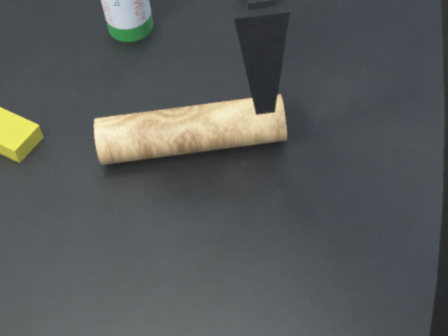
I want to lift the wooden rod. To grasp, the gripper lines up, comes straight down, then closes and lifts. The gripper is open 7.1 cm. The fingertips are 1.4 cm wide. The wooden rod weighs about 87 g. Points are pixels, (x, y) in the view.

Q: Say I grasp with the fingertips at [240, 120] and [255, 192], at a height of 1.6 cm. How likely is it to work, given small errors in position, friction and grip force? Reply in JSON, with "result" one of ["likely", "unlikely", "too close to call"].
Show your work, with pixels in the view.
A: Way in: a finger hits the wooden rod at [229, 105].
Answer: {"result": "unlikely"}
